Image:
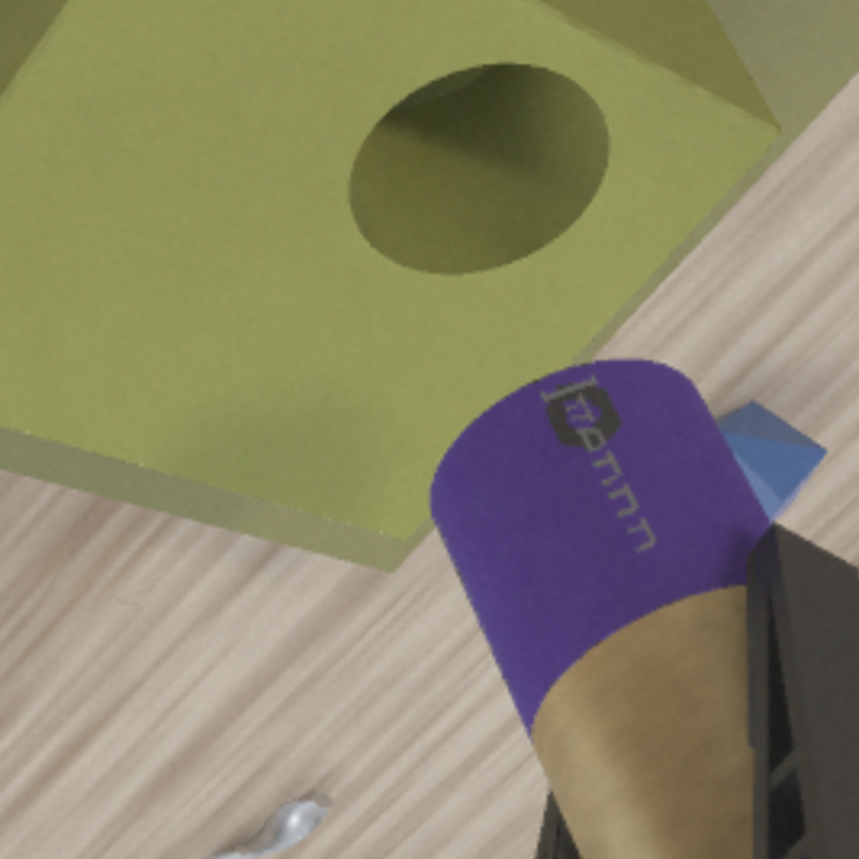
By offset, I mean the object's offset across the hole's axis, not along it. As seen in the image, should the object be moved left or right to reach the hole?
Right

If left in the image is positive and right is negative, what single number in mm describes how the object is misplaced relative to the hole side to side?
+3.3 mm

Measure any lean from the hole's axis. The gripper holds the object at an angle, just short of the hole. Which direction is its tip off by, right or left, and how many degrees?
Left, 2 degrees

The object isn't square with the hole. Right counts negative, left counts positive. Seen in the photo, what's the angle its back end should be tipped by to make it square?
2°

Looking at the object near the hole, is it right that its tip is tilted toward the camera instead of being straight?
Yes

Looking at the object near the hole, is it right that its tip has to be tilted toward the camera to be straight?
No
